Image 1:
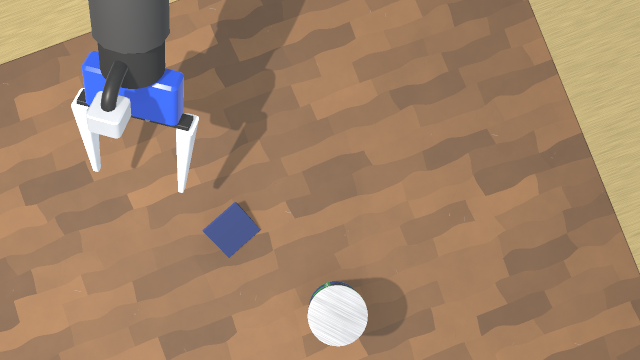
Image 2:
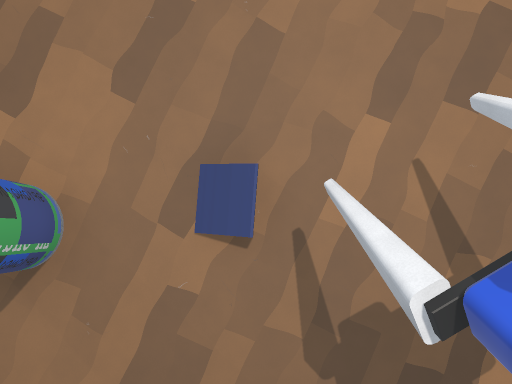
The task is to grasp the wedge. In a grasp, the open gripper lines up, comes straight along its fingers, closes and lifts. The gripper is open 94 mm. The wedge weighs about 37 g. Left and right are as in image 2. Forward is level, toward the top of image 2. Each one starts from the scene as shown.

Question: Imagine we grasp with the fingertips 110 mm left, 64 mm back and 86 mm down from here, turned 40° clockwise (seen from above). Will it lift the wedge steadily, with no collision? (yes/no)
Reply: no

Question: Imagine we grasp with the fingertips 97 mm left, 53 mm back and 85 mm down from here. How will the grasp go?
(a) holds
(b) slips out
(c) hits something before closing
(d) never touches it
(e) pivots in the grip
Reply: b

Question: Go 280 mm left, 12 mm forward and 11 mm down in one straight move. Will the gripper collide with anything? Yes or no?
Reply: Yes

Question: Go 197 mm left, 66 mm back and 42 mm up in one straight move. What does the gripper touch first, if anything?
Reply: Nothing
